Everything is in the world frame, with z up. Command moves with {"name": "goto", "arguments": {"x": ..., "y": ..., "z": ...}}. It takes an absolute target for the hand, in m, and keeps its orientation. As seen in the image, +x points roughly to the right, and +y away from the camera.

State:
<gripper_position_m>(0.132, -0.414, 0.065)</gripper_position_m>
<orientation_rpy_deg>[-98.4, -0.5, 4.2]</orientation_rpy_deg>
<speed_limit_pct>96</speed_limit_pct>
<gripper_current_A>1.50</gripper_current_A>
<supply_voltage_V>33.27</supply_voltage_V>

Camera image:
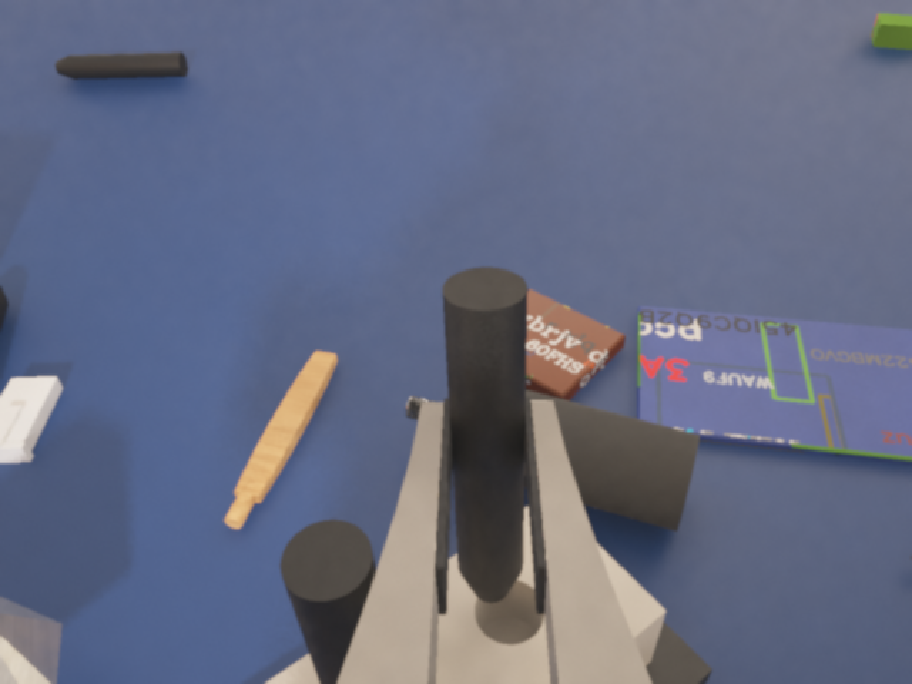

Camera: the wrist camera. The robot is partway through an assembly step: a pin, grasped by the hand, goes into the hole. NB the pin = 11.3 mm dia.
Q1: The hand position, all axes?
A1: (0.132, -0.414, 0.065)

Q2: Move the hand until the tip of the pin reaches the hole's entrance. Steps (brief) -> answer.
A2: Now at (0.132, -0.414, 0.065)
Move by (0.003, -0.001, -0.005)
x: 0.132 + 0.003 = 0.135
y: -0.414 - 0.001 = -0.415
z: 0.065 - 0.005 = 0.060
Answer: {"name": "goto", "arguments": {"x": 0.135, "y": -0.415, "z": 0.060}}

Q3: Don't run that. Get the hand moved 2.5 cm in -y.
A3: {"name": "goto", "arguments": {"x": 0.132, "y": -0.439, "z": 0.065}}
